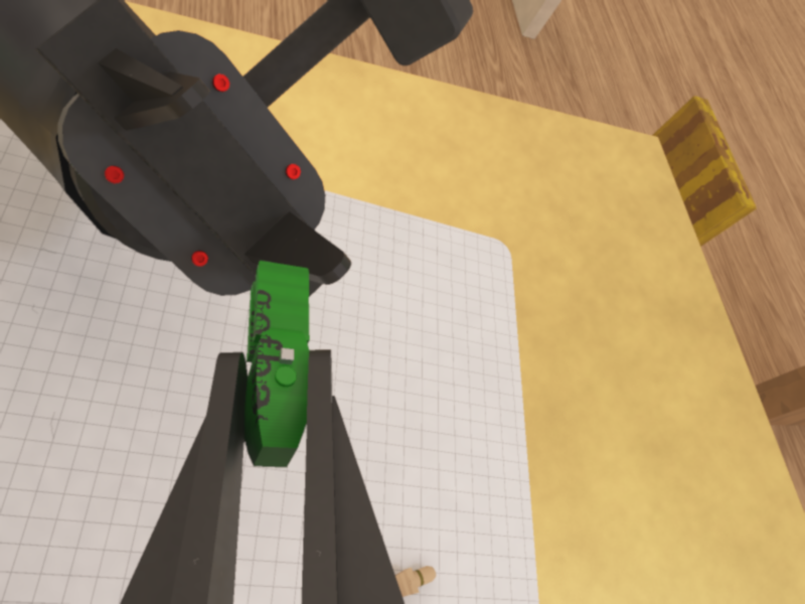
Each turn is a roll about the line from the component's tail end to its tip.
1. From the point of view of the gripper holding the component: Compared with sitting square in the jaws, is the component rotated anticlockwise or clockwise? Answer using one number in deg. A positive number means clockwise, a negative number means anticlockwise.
+17.8
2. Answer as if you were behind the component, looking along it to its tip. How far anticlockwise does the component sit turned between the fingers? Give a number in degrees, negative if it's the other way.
-17.8
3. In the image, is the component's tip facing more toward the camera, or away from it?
away
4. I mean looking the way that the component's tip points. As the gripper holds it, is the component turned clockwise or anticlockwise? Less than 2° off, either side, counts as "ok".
clockwise
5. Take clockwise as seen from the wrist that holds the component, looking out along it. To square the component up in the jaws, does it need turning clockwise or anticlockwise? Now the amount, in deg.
anticlockwise, 17.8°
